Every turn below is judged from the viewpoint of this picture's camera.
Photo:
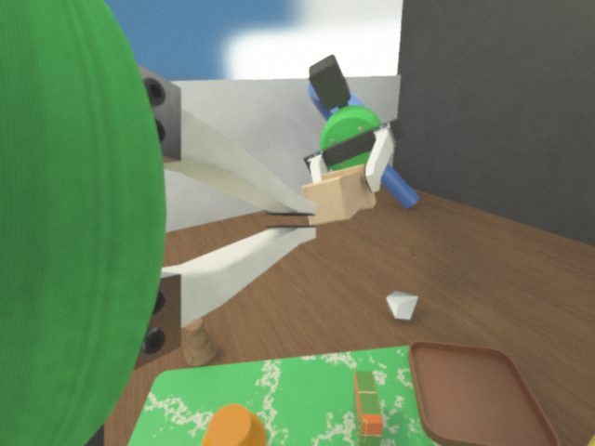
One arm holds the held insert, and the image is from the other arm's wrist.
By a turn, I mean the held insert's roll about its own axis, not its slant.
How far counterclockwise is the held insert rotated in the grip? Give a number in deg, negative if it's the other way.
-7
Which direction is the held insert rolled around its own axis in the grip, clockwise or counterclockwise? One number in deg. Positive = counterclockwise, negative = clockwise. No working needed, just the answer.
-7
